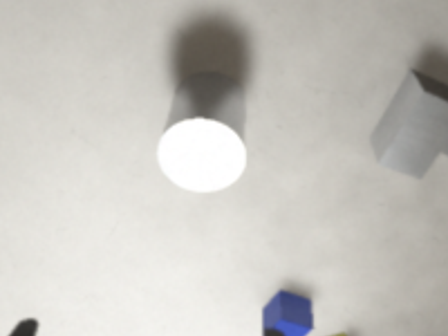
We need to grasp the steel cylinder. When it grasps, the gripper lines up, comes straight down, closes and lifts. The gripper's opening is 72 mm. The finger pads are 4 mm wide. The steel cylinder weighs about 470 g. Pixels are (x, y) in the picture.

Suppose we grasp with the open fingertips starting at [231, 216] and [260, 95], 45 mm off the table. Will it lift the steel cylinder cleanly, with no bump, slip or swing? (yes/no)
no
